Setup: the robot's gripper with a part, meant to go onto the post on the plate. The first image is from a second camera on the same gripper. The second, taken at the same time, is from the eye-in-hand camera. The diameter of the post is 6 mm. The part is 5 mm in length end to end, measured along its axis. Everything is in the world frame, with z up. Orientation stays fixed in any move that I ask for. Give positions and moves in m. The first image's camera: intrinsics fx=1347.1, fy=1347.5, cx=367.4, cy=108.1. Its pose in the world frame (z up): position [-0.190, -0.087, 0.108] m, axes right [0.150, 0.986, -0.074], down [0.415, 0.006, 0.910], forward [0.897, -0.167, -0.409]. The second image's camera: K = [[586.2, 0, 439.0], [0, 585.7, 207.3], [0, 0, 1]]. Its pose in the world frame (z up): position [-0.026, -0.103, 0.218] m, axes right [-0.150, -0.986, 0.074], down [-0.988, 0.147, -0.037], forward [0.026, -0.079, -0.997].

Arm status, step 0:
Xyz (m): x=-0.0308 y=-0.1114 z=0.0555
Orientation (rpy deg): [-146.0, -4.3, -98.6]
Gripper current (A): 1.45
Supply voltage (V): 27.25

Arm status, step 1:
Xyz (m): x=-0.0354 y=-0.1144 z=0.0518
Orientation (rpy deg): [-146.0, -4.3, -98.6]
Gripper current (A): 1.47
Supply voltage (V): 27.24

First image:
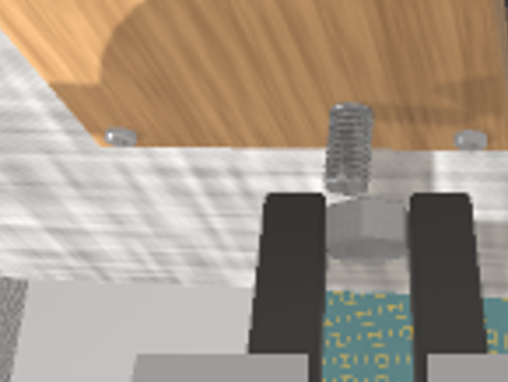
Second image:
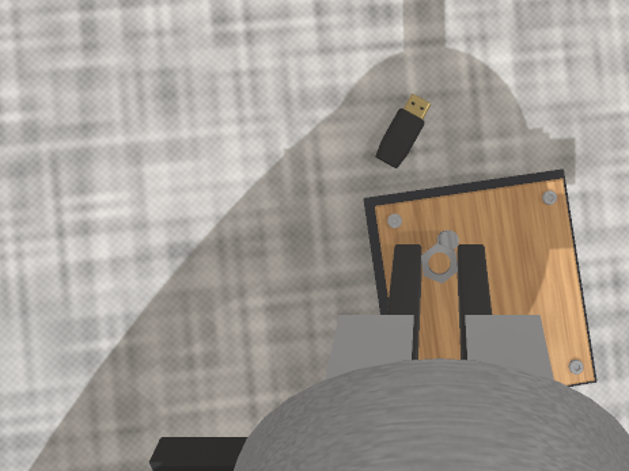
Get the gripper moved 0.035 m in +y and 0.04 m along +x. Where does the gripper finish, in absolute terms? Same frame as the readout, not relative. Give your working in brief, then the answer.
Now at x=-0.0354 y=-0.1144 z=0.0518
Move by x=0.0400 y=0.0350 z=0.0000
x: -0.0354 + 0.0400 = 0.0046
y: -0.1144 + 0.0350 = -0.0794
z: 0.0518 + 0.0000 = 0.0518
Final answer: x=0.0046 y=-0.0794 z=0.0518
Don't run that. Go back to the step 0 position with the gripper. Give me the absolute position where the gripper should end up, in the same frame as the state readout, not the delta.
x=-0.0308 y=-0.1114 z=0.0555
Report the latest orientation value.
[-146.0, -4.3, -98.6]
